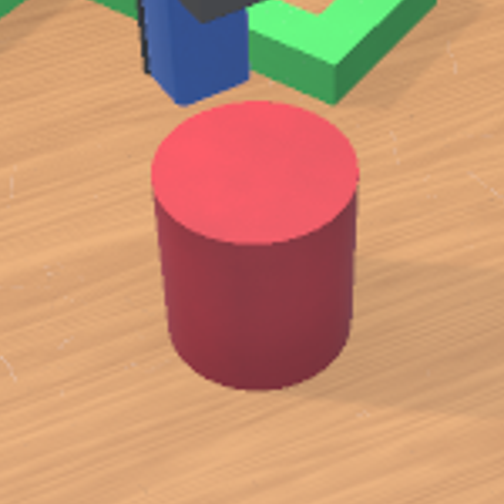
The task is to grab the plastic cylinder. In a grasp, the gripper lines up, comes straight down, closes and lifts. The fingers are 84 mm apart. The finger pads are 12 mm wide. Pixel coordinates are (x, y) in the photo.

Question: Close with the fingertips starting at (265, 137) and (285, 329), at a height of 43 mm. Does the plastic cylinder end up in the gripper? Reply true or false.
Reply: true
